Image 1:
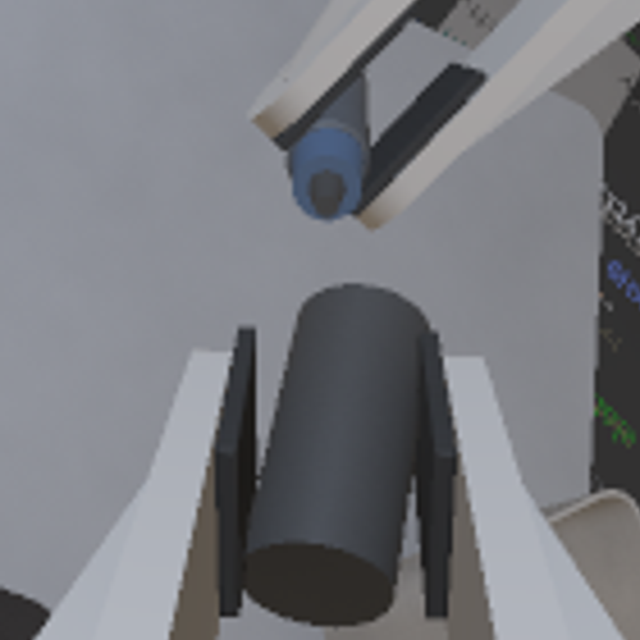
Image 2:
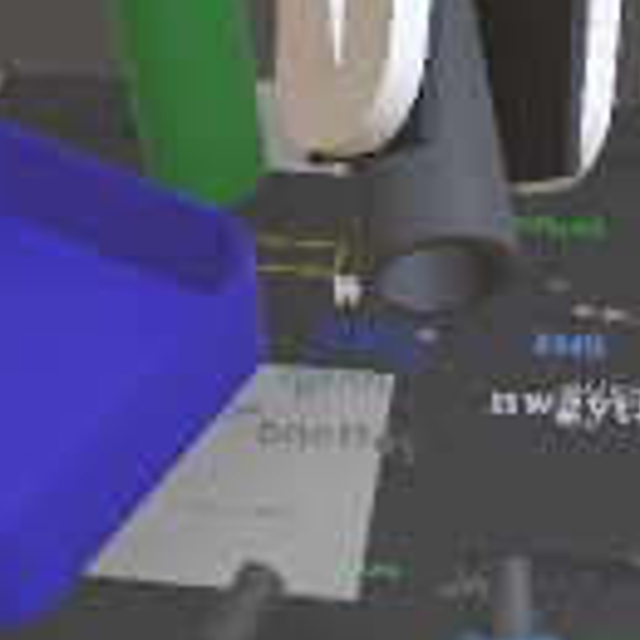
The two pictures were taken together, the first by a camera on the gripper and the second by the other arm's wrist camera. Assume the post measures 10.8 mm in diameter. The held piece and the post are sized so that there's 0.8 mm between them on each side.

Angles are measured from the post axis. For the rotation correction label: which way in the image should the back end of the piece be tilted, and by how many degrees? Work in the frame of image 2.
Right, 10°
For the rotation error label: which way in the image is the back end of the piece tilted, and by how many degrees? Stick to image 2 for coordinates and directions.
Left, 10°
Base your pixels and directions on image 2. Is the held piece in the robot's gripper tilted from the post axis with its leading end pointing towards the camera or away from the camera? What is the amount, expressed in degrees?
23° towards
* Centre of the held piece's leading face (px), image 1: [364, 330]
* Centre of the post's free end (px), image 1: [326, 207]
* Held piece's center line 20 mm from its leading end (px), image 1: [338, 464]
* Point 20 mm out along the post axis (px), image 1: [323, 260]
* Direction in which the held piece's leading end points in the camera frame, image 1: [0.14, -0.63, 0.76]
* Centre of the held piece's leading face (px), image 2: [441, 278]
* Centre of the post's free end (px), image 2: [511, 557]
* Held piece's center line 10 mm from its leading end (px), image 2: [428, 195]
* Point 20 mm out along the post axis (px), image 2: [516, 353]
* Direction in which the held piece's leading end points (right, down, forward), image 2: [0.15, 0.92, -0.38]
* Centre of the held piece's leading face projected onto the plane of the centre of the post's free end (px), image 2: [433, 554]
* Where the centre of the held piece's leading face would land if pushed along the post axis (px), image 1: [362, 248]
